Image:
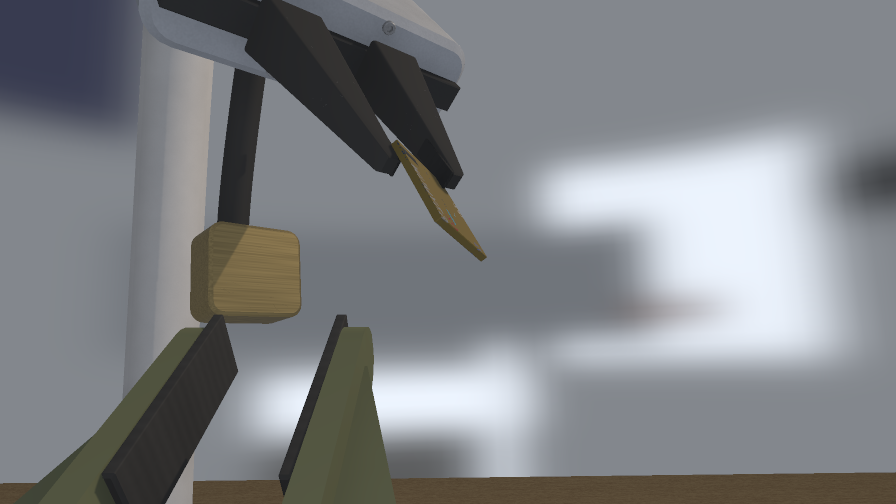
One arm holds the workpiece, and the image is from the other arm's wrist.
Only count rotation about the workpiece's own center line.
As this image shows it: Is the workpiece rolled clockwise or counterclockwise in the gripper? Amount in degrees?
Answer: 23.2 degrees clockwise
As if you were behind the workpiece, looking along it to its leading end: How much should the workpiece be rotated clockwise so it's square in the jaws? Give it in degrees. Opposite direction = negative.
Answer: 23.2
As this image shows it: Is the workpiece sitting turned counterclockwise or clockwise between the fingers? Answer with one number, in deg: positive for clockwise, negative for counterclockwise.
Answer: 23.2
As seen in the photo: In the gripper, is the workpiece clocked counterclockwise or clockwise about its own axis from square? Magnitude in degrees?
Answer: 23.2 degrees clockwise
